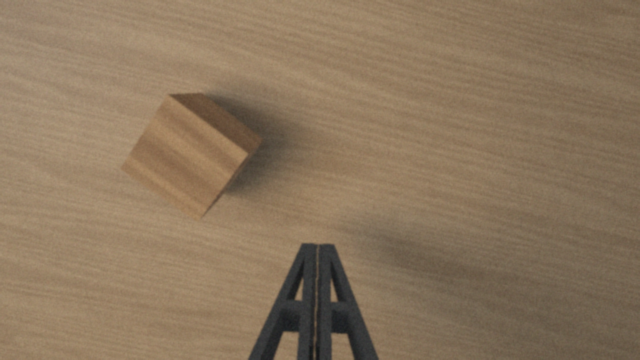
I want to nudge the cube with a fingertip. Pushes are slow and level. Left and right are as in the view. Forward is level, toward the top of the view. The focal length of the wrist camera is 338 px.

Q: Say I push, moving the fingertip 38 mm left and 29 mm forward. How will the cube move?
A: It slides along with almost no turn.

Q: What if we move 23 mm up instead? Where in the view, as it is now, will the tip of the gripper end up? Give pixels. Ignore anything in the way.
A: (316, 285)

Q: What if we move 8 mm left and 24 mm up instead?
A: (292, 286)

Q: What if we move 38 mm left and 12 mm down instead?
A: (225, 237)

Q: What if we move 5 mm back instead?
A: (317, 263)
